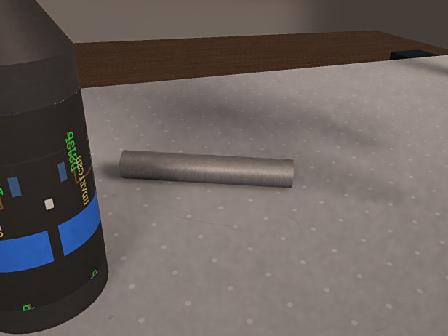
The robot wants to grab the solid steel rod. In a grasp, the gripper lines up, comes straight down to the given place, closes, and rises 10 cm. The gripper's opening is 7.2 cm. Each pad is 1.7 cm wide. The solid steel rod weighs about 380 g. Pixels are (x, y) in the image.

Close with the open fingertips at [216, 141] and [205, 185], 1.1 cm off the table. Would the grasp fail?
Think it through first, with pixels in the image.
Way in: clear.
The fingers overlap it by 1.1 cm from their tips.
Width at the pads: 2.1 cm
Once gripped, the pads press on it about 5° from head-on.
Weight: about 380 g
Center of mass: [208, 168], 0.1 cm horizontally from the middle of where it's gripped
The pads can hold that.
Answer: No.
